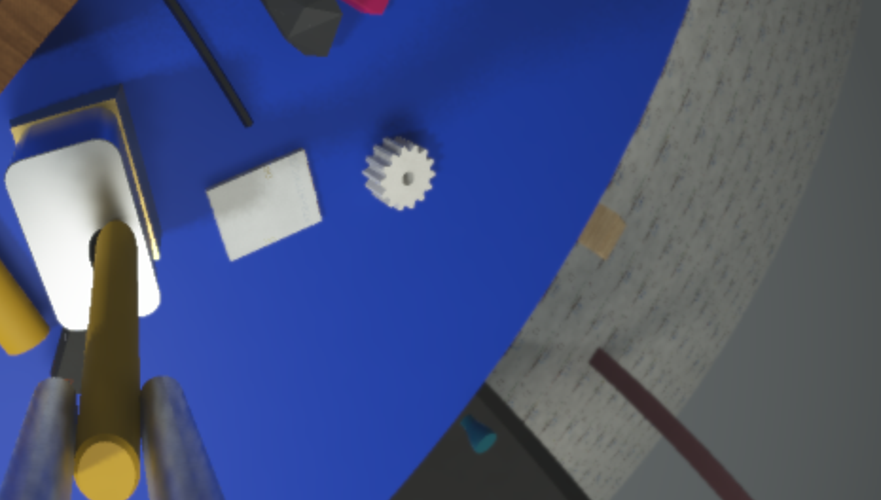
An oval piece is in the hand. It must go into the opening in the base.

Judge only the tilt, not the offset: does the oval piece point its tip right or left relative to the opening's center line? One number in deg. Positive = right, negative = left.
3
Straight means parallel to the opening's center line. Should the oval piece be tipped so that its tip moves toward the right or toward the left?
Its tip should move toward the left.
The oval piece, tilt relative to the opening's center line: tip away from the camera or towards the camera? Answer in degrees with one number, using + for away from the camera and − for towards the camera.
-1
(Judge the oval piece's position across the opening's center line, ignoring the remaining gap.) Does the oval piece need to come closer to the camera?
No.
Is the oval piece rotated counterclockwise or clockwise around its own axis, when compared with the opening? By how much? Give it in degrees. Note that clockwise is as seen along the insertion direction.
15° clockwise
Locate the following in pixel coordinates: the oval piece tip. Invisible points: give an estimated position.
(117, 250)
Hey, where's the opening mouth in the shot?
(110, 259)
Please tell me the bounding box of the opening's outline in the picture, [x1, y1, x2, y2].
[88, 228, 133, 288]
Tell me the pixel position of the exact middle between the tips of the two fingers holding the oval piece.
(108, 411)
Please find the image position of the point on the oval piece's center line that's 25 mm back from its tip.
(115, 288)
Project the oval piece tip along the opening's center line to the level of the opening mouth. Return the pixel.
(117, 250)
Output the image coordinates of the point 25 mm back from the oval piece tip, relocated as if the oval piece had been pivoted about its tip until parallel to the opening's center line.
(118, 287)
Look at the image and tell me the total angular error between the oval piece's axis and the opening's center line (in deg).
3
